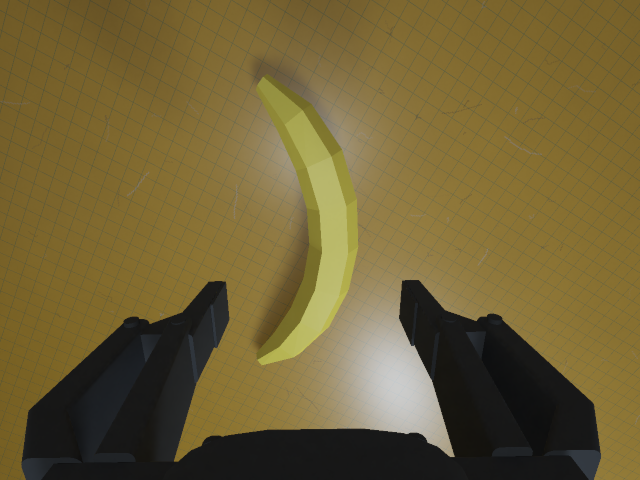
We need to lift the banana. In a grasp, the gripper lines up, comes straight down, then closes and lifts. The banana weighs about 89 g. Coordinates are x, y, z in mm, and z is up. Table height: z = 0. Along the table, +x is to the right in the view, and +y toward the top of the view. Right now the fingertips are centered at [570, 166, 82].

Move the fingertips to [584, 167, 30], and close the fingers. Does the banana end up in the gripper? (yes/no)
no

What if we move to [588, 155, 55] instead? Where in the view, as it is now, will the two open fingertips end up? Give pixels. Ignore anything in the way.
[277, 295] and [421, 294]

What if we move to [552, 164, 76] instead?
[191, 299] and [357, 297]

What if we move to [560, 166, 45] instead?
[226, 268] and [366, 267]

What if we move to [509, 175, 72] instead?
[94, 273] and [262, 272]

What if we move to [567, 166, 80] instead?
[223, 299] and [394, 297]

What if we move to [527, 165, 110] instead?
[88, 343] and [300, 341]

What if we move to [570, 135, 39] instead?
[249, 313] and [379, 312]
